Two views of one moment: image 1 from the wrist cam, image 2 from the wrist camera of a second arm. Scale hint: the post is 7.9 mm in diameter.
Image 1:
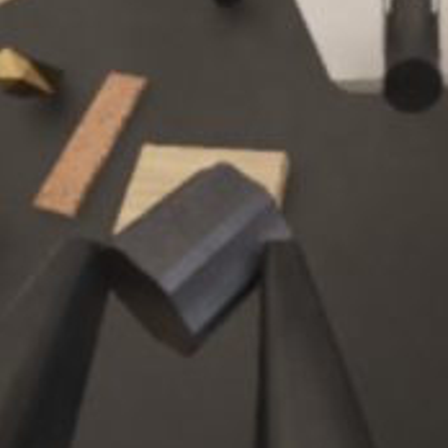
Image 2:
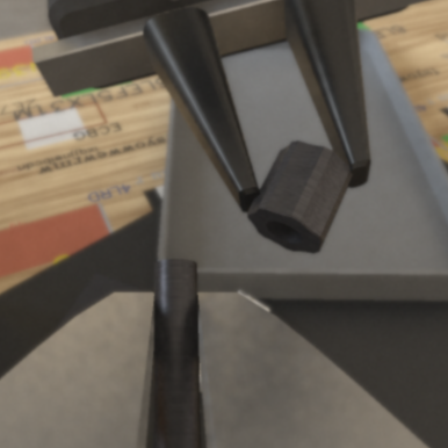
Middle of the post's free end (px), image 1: (412, 86)
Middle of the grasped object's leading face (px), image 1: (245, 212)
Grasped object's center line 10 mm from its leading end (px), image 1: (192, 258)
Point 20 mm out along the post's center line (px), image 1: (413, 169)
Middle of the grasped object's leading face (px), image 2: (283, 232)
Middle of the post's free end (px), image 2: (175, 263)
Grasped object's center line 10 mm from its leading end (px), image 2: (302, 194)
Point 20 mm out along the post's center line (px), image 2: (175, 163)
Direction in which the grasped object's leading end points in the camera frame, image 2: [-0.47, 0.78, -0.40]
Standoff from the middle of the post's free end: 9.6 mm
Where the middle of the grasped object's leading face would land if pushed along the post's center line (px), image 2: (287, 278)
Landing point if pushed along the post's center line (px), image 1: (260, 173)
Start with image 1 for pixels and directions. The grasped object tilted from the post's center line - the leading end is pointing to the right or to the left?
Right
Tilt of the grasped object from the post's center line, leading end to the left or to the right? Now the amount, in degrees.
25.6° right
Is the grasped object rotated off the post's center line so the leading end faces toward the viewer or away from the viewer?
Toward
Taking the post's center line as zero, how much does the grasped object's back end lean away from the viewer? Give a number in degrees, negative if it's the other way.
+13.8
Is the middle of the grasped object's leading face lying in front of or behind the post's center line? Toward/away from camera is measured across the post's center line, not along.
Behind
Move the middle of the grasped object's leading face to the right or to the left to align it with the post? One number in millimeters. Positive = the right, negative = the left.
+17.6
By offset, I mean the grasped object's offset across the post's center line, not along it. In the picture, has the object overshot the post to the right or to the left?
It has overshot to the left.
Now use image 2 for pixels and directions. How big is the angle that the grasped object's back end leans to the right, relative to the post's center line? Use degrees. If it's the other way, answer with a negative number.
+27.8
